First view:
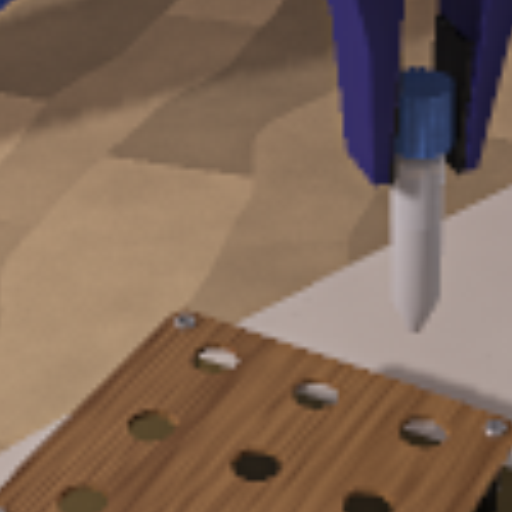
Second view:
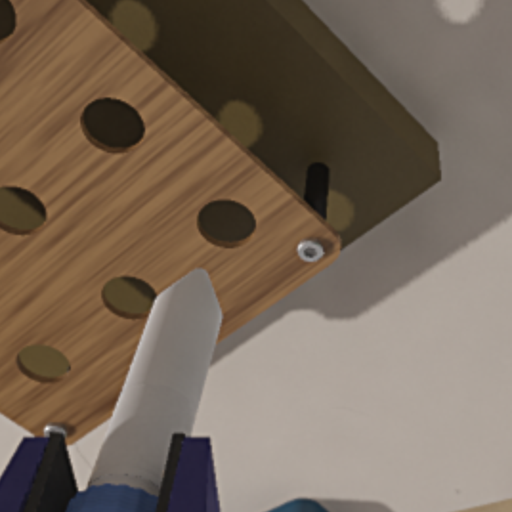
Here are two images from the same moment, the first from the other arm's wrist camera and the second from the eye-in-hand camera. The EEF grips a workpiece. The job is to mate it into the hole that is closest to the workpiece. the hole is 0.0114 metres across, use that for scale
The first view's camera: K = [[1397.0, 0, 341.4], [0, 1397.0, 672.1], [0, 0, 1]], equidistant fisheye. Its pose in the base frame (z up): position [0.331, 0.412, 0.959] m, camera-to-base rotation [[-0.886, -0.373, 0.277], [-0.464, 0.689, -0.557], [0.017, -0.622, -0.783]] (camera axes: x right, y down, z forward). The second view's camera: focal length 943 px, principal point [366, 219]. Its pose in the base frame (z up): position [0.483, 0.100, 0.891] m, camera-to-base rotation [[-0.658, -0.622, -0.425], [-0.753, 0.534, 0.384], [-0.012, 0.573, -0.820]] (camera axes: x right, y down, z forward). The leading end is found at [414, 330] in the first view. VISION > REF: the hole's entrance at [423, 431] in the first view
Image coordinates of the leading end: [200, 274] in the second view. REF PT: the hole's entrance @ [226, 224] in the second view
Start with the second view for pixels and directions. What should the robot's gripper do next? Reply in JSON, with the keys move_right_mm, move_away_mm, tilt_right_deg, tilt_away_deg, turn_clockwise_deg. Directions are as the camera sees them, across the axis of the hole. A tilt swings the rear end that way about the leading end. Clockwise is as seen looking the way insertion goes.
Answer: {"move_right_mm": 2.4, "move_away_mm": 6.7, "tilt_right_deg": 2, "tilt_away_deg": -1, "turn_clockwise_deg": 0}
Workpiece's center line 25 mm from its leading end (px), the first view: [416, 237]
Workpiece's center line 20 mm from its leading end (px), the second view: [173, 358]
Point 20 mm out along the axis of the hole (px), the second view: [211, 291]
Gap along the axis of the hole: 24.4 mm
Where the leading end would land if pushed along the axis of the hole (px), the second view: [220, 193]
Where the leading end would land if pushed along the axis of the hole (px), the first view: [409, 412]
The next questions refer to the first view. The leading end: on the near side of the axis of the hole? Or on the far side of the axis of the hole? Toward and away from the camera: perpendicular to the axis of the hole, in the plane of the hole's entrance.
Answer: Far side
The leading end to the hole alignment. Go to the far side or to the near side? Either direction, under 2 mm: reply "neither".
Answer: Near side
